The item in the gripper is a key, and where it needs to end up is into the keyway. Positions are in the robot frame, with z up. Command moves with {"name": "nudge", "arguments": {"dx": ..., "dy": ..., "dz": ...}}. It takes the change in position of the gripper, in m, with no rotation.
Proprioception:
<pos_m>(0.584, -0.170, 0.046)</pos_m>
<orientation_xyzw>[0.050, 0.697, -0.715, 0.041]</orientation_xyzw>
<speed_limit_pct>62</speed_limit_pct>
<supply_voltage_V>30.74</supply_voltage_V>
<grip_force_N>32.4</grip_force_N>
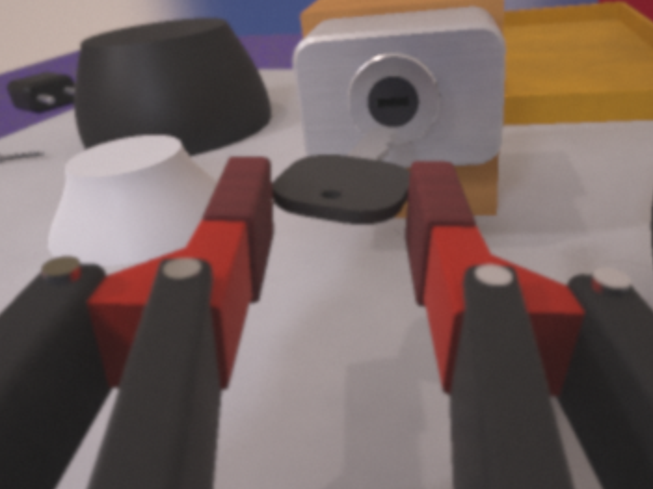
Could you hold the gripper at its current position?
{"name": "nudge", "arguments": {"dx": 0.000, "dy": 0.000, "dz": 0.000}}

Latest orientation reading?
[0.050, 0.697, -0.715, 0.041]
